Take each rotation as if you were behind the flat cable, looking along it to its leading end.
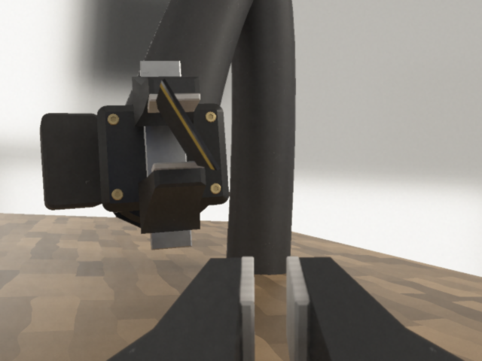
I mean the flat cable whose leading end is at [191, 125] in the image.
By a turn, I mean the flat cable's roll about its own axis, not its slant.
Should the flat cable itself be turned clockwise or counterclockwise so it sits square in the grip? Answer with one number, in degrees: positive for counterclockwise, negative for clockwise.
29.1
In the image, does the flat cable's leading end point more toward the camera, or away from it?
toward
